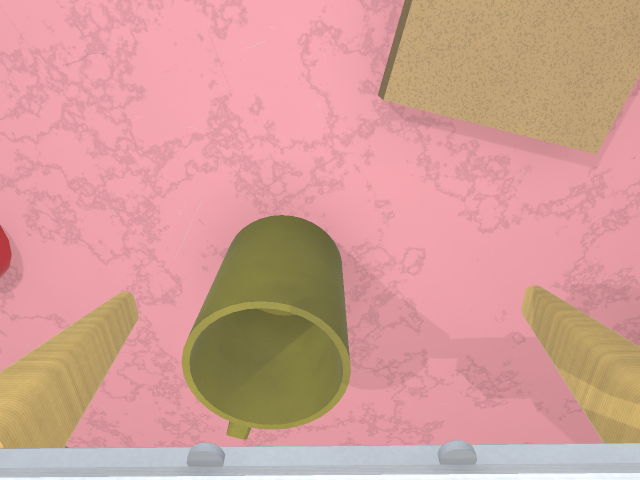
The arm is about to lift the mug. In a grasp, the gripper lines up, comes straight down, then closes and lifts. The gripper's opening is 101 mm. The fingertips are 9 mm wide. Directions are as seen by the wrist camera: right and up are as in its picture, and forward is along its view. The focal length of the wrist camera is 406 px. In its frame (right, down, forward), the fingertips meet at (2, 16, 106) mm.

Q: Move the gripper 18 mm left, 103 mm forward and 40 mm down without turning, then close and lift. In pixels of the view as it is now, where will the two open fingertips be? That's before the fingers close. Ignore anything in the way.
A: (191, 350) and (388, 347)

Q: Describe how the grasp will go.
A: It's held firmly, and lifts cleanly.
